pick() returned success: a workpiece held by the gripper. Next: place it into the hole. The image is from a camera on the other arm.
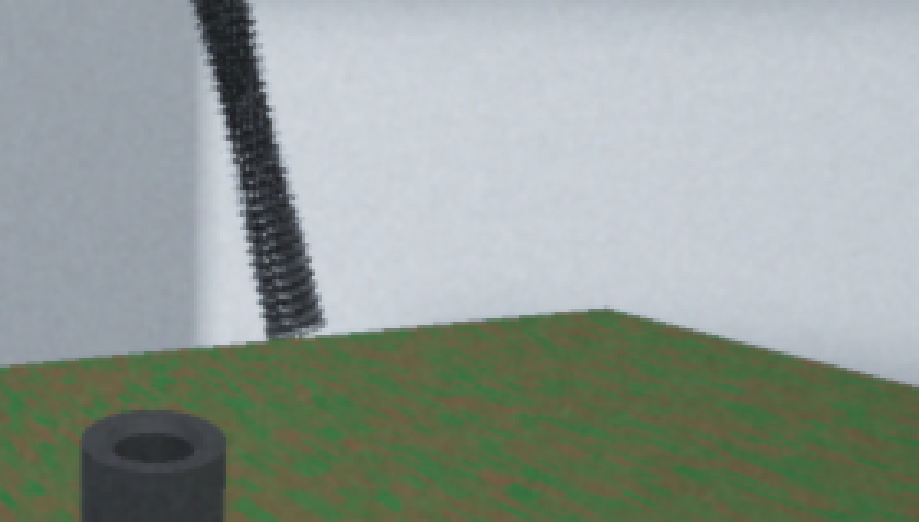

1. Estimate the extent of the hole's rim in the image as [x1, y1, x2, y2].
[114, 422, 193, 457]
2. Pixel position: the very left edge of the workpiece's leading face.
[264, 338]
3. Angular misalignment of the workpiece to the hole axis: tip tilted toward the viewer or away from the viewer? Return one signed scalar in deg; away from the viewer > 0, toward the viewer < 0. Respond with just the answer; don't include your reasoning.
-10
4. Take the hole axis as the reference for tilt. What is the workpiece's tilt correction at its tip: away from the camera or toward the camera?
The tip needs 10° away from the camera.
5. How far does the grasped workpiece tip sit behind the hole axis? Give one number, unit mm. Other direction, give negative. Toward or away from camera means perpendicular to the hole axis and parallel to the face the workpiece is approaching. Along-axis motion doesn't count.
4.7
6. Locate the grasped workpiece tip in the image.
[296, 331]
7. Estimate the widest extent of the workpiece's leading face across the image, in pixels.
65 px
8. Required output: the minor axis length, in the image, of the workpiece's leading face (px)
11 px
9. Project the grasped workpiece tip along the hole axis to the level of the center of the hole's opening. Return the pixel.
[293, 422]
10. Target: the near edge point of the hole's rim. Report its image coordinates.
[151, 457]
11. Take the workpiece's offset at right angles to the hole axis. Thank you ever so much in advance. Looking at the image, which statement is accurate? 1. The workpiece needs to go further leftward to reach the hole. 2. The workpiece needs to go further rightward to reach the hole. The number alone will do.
1
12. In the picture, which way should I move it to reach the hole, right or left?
left
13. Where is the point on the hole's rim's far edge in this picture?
[156, 422]
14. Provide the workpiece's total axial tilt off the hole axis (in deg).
17°
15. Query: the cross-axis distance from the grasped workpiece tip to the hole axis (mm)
13.1 mm
